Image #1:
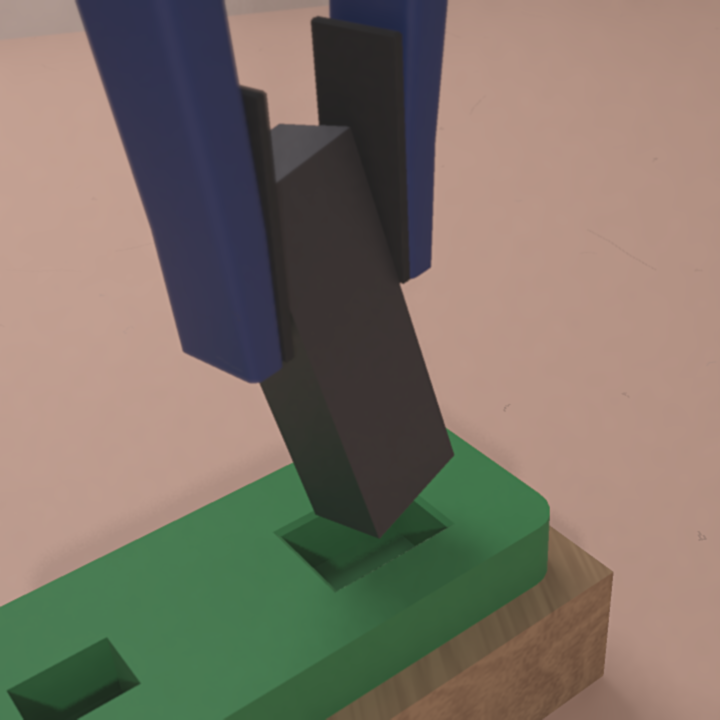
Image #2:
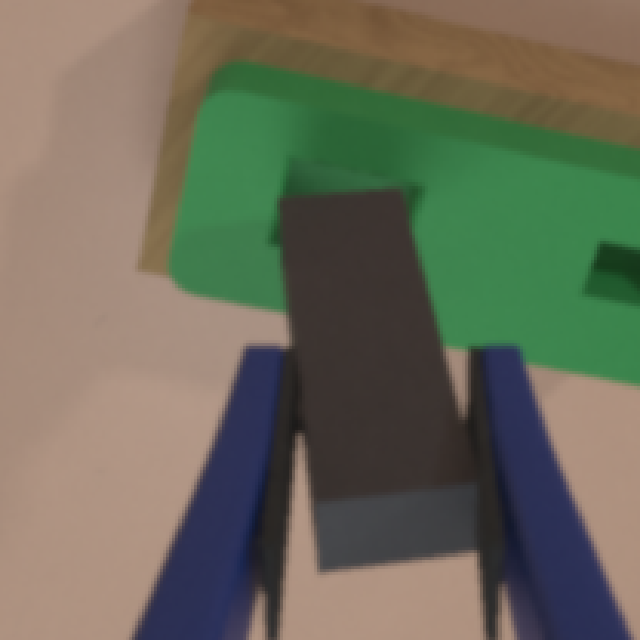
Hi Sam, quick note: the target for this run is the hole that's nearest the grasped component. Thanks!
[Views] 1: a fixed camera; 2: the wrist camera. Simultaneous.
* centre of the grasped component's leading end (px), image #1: (385, 484)
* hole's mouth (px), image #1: (363, 528)
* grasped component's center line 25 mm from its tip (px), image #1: (343, 372)
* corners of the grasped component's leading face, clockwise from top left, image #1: (390, 436), (454, 455), (379, 538), (315, 514)
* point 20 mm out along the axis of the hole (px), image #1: (357, 442)
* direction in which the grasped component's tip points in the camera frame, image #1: [0.29, 0.79, 0.54]
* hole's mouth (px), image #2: (345, 215)
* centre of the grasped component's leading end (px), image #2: (339, 224)
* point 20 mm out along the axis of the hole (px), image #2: (342, 272)
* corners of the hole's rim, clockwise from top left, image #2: (291, 160), (421, 188), (397, 268), (271, 241)
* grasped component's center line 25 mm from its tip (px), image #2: (358, 323)
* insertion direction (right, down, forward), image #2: [0.00, -0.39, 0.92]
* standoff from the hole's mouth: 12.7 mm
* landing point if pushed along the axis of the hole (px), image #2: (342, 190)
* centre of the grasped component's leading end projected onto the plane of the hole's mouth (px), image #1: (388, 538)

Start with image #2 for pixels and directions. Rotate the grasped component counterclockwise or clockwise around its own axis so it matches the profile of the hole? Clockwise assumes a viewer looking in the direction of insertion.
clockwise

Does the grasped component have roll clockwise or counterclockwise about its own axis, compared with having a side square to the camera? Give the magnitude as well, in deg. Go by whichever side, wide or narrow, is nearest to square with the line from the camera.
8.0° clockwise

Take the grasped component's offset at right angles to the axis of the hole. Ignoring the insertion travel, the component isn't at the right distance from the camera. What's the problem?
It's too close to the camera.

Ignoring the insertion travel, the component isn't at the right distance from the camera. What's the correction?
Move it farther from the camera.

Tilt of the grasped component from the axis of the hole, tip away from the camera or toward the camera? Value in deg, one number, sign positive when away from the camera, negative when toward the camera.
-9.2

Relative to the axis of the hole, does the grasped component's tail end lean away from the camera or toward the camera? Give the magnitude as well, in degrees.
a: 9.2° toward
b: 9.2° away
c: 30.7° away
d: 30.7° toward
b

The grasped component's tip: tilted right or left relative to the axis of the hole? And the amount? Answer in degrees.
9.5° left

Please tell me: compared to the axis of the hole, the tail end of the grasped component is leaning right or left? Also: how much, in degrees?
9.5° right
